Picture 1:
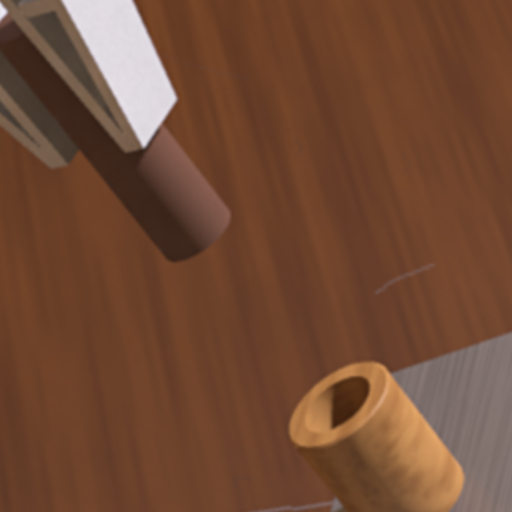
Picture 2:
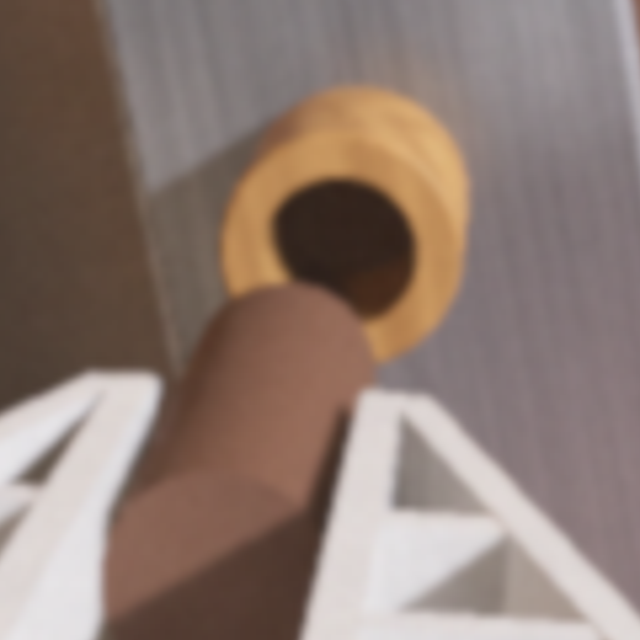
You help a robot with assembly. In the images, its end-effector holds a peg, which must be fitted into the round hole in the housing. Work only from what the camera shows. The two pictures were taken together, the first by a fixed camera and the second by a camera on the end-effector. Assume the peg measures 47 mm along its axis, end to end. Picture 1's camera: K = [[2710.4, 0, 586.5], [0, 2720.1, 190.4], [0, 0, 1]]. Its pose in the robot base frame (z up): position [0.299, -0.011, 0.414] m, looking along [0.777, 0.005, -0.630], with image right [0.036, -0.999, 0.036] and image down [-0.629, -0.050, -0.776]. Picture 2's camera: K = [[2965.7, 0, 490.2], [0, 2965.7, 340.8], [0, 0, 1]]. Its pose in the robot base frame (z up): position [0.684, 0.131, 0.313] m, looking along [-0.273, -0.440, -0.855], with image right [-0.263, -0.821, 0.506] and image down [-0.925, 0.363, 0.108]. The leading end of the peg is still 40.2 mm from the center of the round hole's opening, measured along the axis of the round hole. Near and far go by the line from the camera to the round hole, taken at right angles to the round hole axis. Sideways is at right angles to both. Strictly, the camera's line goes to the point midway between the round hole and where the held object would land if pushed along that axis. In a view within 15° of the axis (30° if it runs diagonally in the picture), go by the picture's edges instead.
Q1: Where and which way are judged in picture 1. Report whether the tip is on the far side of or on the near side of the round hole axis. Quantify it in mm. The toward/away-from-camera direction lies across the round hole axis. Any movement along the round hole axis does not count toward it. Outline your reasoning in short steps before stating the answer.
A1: Picture 1: tip at (197, 234), round hole at (337, 404)
Picture 2: tip at (284, 372), round hole at (340, 253)
Let g be the gap along the axis, d the offset away from picture 1's camera, and s the offset to the right in picture 1
s ≈ -0.9 mm
In picture 1 it looks 35.3 mm out along the axis: 0.87 g + 0.5 d = 35.3
In picture 2 it looks -1.3 mm across the axis (right is positive): -0.89 d + 0.46 s = -1.3
Solving: g = 40.0 mm, d = 1.0 mm
Answer: 1.0 mm to the far side

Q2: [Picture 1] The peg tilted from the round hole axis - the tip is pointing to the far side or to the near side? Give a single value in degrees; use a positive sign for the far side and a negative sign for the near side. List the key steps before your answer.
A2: If it were straight, the peg would be seen about 65° from end-on
It's seen about 65° from end-on
Its rear end leans 65 - 65 = 0°
Answer: 0

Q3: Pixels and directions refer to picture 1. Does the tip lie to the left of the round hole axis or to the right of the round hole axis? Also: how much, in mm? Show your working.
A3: Tip at (197, 234), round hole at (337, 404)
Gap along the axis ≈ 40.2 mm
Pushed straight in, it lands at (331, 405)
Its miss has a component of 5.7 px left
Scale that way ≈ 6.01 px/mm
Offset = 5.7 / 6.01 = 0.9 mm
Answer: 0.9 mm left

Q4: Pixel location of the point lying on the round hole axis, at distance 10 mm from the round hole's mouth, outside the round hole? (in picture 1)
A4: (305, 362)

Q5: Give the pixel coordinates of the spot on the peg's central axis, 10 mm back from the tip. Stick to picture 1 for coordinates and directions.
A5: (162, 189)

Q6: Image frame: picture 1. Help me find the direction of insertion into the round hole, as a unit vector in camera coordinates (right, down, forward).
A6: [0.49, 0.72, 0.49]

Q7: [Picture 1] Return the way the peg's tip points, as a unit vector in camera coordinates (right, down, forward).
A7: [0.49, 0.72, 0.49]

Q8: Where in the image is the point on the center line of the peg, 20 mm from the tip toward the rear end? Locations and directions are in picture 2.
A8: (259, 450)

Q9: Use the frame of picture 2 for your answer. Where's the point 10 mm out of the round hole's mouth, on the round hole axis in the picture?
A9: (332, 279)

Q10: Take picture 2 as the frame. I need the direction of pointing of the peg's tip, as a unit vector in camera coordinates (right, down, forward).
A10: [0.01, -0.23, 0.97]

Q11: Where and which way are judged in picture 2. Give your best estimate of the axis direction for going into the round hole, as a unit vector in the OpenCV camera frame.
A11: [0.01, -0.23, 0.97]

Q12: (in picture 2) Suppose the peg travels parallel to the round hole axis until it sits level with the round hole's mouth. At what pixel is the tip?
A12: (323, 252)

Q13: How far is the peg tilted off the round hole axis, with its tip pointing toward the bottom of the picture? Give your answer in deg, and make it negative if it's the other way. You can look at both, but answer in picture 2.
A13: 0

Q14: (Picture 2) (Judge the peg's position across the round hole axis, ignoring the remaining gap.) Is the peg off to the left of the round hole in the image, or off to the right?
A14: It's off to the left.

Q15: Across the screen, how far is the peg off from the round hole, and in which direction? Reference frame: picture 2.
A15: 1.4 mm to the left
